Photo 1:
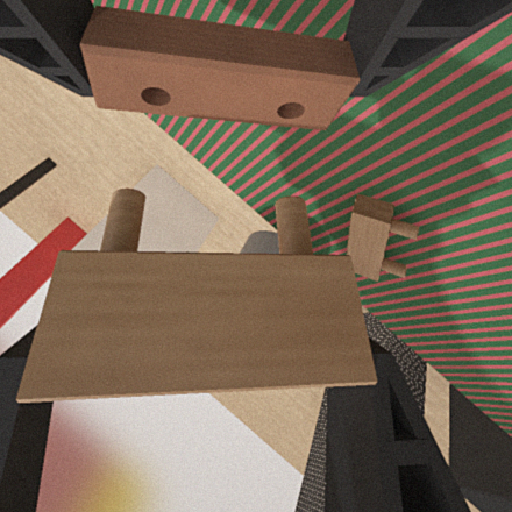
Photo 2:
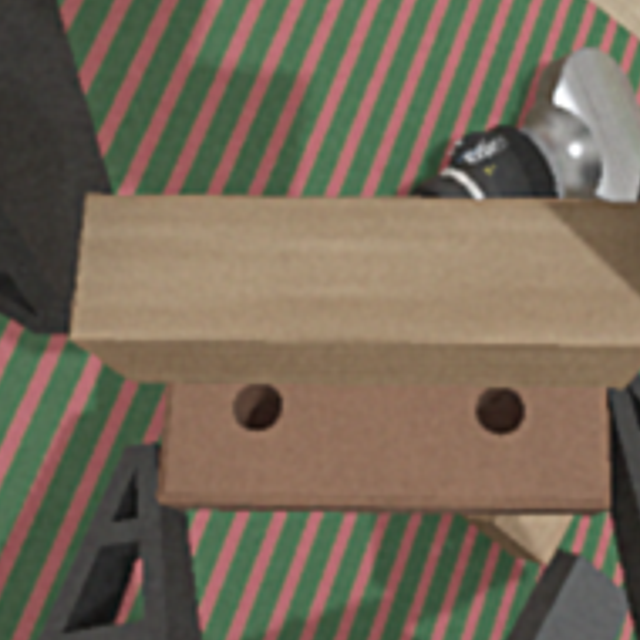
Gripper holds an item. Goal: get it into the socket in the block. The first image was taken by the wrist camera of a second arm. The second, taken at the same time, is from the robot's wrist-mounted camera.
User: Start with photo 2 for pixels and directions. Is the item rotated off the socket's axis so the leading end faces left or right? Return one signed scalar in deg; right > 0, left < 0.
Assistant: 1
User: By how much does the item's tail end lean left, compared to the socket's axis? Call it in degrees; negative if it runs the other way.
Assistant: 1
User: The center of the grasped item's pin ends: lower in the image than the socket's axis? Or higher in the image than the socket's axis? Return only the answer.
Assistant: Higher
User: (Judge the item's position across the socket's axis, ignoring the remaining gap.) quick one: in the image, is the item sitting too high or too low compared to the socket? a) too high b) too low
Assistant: a
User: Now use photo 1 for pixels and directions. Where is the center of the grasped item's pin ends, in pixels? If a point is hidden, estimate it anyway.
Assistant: [213, 197]
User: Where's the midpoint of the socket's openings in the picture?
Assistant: [225, 104]
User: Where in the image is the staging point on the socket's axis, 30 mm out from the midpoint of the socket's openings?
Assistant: [222, 205]
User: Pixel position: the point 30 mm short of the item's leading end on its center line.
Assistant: [208, 348]
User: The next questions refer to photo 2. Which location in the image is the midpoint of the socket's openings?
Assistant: [379, 408]
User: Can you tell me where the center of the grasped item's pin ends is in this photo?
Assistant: [386, 352]
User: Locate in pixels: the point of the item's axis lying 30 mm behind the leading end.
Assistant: [371, 285]
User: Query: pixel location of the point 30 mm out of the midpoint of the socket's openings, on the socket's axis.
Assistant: [369, 367]
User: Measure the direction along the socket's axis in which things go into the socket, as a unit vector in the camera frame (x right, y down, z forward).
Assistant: [-0.01, 0.25, 0.97]
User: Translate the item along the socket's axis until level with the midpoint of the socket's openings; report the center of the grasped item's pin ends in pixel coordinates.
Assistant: [392, 392]
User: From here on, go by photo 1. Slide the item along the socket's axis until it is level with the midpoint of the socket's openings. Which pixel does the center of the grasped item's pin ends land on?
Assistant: [217, 109]
